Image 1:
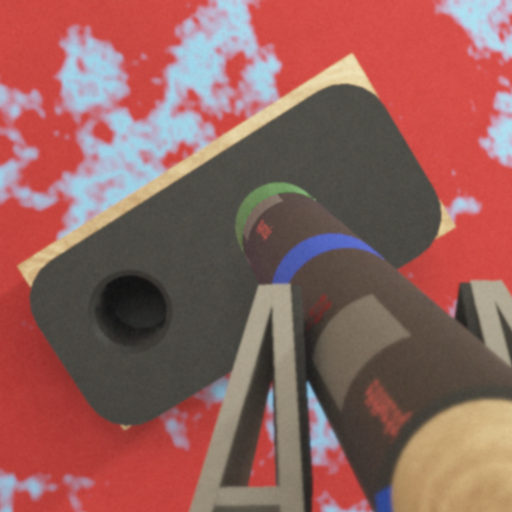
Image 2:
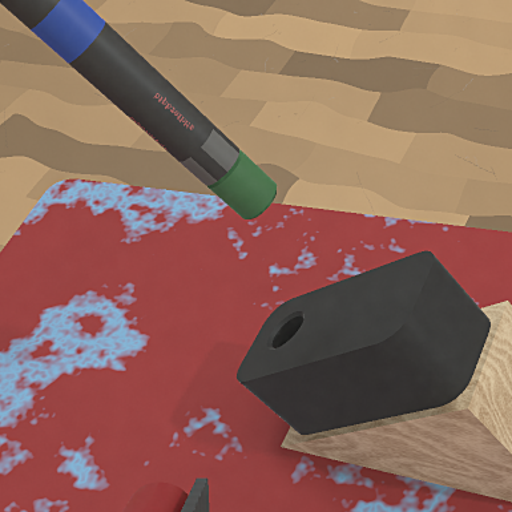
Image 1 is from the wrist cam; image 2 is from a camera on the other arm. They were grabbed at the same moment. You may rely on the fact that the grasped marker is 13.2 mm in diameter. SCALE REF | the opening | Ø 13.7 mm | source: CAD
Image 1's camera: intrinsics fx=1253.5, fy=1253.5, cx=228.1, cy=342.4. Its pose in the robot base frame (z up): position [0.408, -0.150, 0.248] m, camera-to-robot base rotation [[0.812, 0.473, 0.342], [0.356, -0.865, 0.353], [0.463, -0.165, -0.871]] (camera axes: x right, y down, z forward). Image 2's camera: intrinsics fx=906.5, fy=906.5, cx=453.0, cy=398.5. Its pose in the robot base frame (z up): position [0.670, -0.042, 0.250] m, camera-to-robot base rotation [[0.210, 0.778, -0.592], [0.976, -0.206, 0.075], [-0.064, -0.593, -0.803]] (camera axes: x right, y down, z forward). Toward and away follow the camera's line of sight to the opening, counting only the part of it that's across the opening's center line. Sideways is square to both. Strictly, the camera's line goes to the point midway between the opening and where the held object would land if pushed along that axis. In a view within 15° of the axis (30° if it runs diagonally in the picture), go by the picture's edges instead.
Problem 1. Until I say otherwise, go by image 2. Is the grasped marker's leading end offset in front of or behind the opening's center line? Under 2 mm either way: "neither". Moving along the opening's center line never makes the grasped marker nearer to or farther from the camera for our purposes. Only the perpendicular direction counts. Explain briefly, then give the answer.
Leading end at [261, 203], opening at [285, 329]
Gap along the axis ≈ 40.7 mm
Pushed straight in, it lands at [357, 302]
Its miss has a component of 31.5 px toward the viewer
Scale that way ≈ 1.29 px/mm
Offset = 31.5 / 1.29 = 24.4 mm
Answer: In front
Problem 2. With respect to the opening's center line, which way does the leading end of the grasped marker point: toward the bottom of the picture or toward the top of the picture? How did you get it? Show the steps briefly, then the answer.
Leading end at [261, 203]
50 mm back along its center line: [111, 65]
If it were straight, that would be at [117, 54]
The difference has a component of 12.7 px toward the bottom of the picture
At about 4.15 px/mm, that's 12.7 / 4.15 = 3.1 mm
Its tail end leans asin(3.1 / 50) = 4° that way, so its leading end points toward the top of the picture
Answer: Up
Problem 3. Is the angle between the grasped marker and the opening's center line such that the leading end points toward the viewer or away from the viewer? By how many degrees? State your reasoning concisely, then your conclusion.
If it were straight, the grasped marker would be seen about 74° from end-on
It's seen about 69° from end-on
Its tail end leans 74 - 69 = 5° toward the viewer, so its leading end points away from the viewer
Answer: 5 degrees away
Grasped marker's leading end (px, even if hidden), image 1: [277, 224]
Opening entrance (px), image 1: [130, 311]
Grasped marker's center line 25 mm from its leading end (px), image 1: [296, 249]
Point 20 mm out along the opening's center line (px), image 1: [119, 326]
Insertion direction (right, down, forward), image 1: [0.01, -0.15, 0.99]
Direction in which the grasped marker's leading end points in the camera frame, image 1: [-0.06, -0.22, 0.97]
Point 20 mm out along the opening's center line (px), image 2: [240, 287]
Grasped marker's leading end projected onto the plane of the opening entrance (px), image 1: [272, 211]
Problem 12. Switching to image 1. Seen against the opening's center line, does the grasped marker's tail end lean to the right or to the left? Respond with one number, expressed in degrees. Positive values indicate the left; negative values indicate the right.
-4
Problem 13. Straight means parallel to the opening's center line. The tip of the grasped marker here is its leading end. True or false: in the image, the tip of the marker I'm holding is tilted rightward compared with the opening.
False
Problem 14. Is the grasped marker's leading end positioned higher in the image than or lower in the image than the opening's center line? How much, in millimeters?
18.9 mm higher
